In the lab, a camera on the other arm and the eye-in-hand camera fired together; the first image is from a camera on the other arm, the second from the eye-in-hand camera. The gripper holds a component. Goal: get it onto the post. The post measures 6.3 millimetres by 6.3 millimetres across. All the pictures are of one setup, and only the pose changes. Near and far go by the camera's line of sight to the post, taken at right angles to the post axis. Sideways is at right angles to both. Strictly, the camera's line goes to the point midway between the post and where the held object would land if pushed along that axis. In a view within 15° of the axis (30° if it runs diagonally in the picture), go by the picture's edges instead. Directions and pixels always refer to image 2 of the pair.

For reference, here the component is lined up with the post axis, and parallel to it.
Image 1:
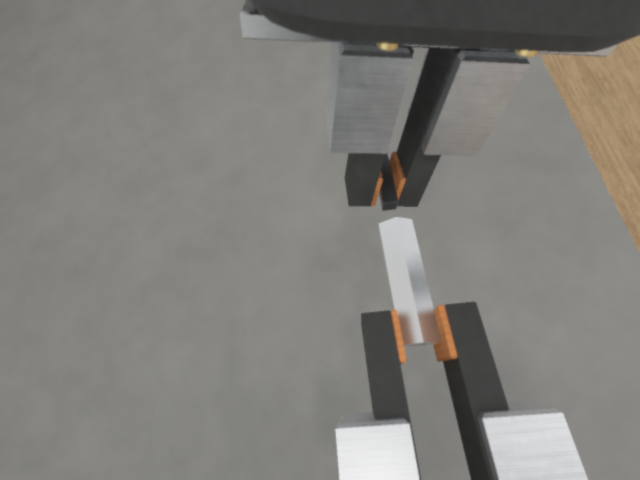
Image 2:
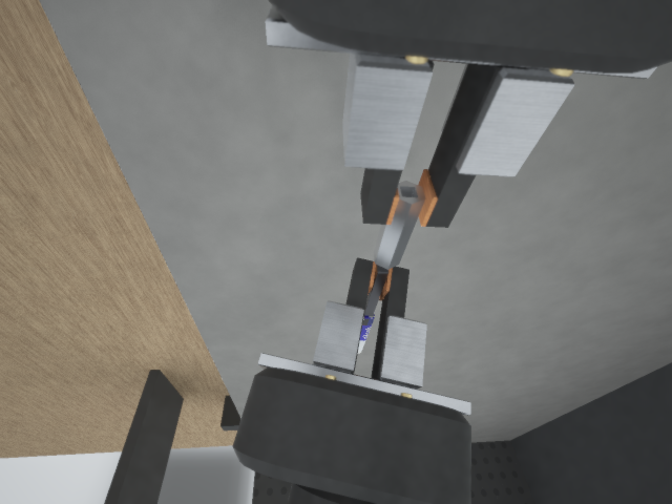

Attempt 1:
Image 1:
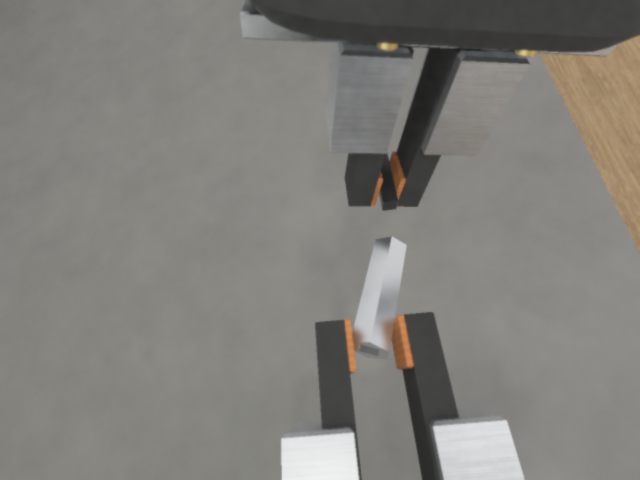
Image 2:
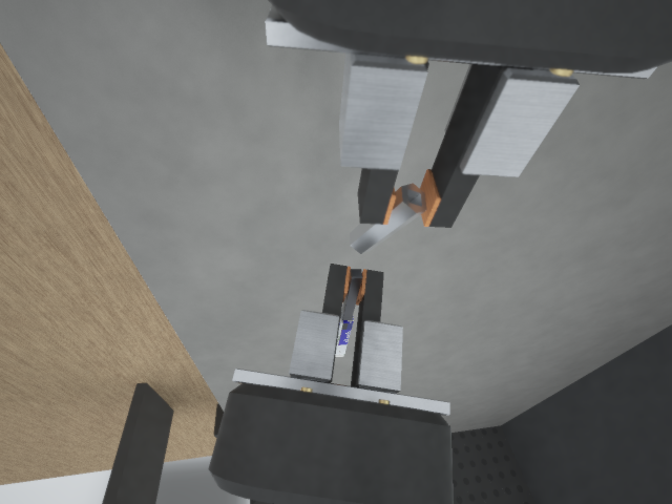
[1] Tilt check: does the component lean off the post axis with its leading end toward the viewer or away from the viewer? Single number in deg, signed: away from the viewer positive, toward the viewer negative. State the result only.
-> +9
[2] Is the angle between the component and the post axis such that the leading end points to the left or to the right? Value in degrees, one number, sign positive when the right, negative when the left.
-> -23
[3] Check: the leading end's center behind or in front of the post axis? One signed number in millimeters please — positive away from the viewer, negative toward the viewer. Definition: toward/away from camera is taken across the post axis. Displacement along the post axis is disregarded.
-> +10.8
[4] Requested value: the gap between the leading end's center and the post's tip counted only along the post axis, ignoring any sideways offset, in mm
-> 13.3 mm

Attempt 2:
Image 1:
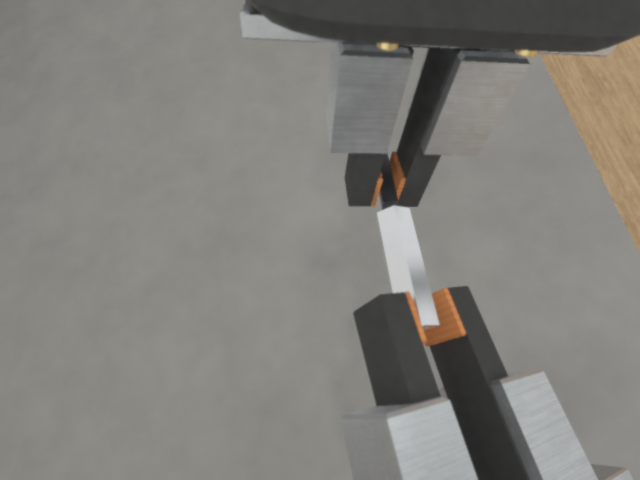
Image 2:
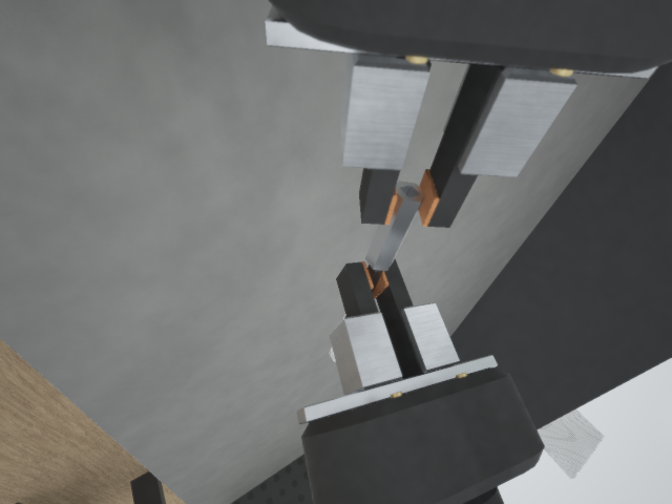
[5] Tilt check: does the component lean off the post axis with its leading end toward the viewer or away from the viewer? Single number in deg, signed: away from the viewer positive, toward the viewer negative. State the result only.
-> 0
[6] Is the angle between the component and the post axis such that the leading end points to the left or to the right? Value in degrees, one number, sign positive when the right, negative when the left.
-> 0
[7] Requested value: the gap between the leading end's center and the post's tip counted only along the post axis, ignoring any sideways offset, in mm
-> 3.5 mm

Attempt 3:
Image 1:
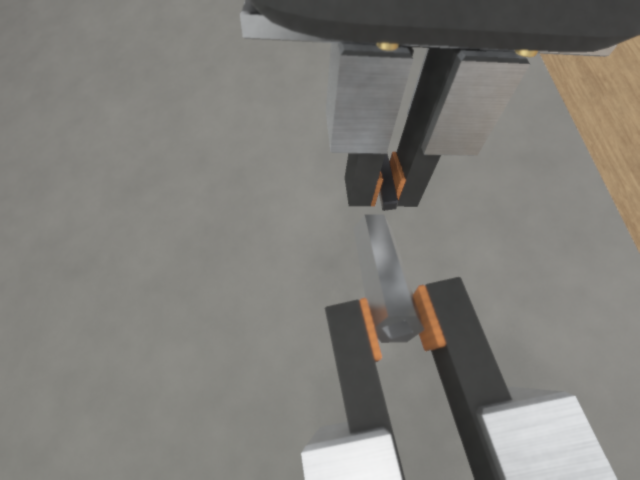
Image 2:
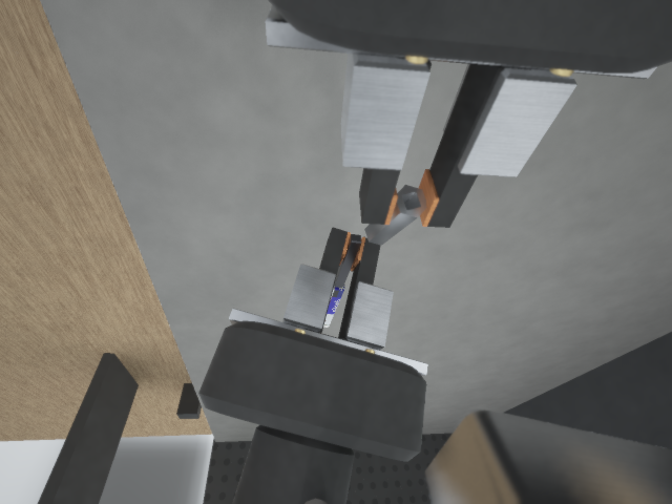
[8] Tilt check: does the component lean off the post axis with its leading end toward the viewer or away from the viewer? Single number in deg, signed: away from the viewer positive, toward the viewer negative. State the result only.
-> +23
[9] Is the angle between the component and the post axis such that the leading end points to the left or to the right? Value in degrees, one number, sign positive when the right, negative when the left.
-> -8
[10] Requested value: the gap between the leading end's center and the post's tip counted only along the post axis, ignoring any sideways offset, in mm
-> 10.2 mm
